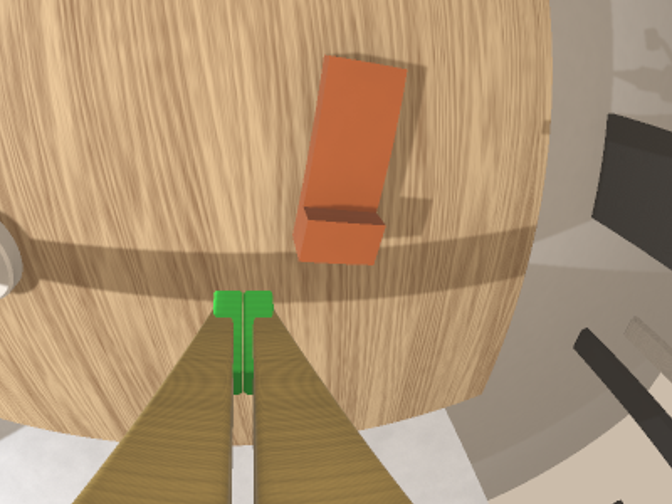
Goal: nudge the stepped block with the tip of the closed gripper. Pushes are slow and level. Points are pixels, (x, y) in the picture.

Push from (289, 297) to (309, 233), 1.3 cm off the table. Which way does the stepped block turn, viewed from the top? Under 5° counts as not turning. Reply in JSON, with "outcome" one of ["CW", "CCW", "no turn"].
{"outcome": "no turn"}
